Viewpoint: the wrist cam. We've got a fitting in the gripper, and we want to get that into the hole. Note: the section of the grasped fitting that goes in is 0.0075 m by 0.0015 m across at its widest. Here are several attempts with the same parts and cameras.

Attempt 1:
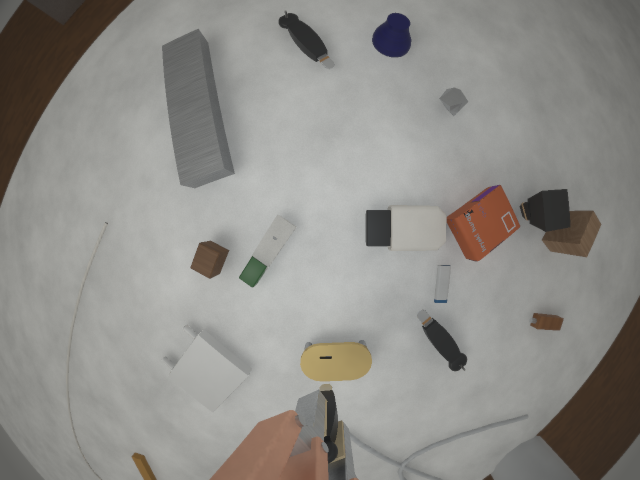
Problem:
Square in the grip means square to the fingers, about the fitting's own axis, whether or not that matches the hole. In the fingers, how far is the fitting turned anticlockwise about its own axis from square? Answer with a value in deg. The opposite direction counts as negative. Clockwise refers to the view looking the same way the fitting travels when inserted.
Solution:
-23
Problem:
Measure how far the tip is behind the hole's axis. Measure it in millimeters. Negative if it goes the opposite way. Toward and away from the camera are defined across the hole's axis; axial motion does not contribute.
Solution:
6.4
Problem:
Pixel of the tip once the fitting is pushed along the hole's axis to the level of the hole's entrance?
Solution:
[326, 365]

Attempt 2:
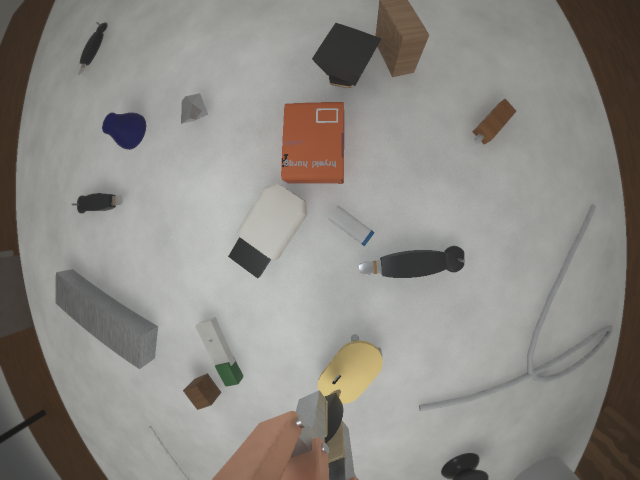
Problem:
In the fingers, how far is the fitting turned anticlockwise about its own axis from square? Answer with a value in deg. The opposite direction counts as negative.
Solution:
-2
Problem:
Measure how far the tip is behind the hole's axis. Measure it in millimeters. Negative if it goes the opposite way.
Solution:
4.0
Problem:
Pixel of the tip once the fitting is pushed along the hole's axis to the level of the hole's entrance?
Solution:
[337, 384]
